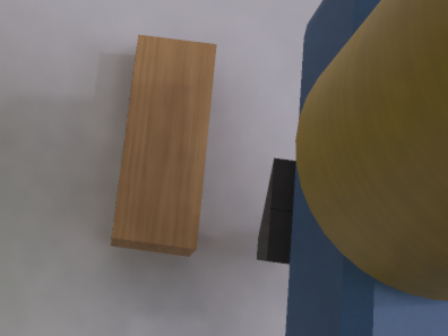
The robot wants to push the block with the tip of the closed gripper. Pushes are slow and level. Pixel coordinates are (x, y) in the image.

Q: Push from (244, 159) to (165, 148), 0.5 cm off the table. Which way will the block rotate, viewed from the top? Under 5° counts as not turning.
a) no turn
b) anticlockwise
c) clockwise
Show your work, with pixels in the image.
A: In the image, it goes mostly left.
The center of mass is at (163, 144). Projected to the push's height, it's at (162, 148).
The push's line passes through the center of mass.
Pushing left, through the center of mass, slides it with almost no turn.
Answer: a
